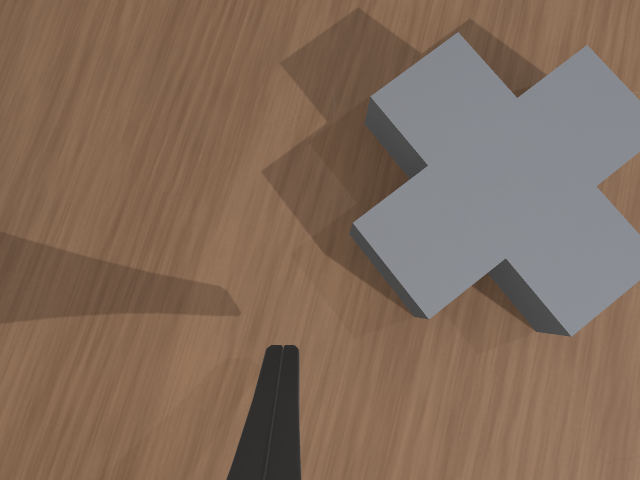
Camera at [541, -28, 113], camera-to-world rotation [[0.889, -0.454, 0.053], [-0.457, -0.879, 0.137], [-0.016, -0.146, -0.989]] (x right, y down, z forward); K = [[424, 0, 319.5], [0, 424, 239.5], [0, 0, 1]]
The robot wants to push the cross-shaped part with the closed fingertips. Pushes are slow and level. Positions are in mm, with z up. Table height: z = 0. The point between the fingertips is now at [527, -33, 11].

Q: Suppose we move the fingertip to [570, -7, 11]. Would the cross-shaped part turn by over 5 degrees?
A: Yes
